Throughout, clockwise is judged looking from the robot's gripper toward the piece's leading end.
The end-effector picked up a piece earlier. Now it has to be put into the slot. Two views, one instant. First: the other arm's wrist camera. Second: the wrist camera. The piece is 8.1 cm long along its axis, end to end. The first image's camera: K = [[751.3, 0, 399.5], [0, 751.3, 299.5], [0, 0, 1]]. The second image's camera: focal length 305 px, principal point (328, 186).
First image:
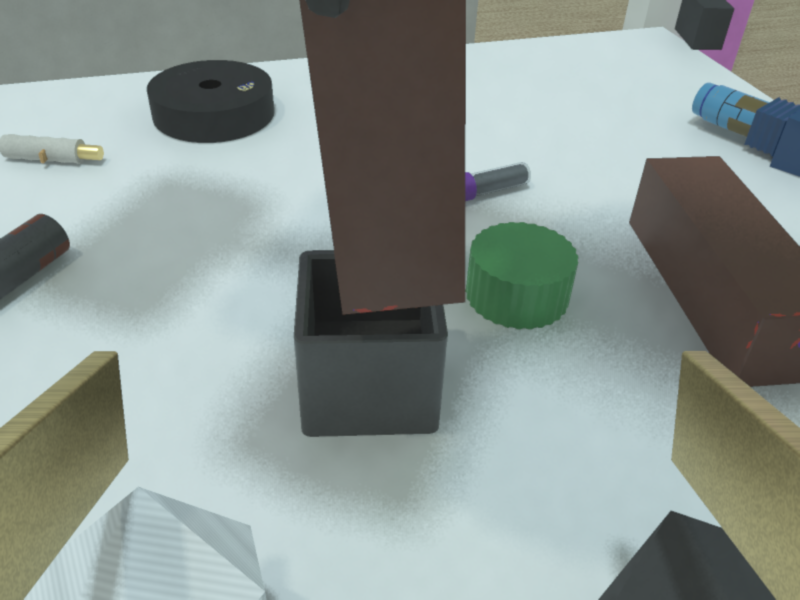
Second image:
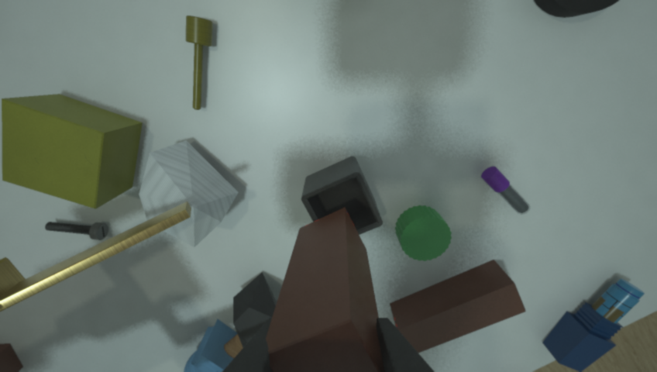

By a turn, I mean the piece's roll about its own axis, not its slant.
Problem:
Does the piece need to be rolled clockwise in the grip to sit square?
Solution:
yes
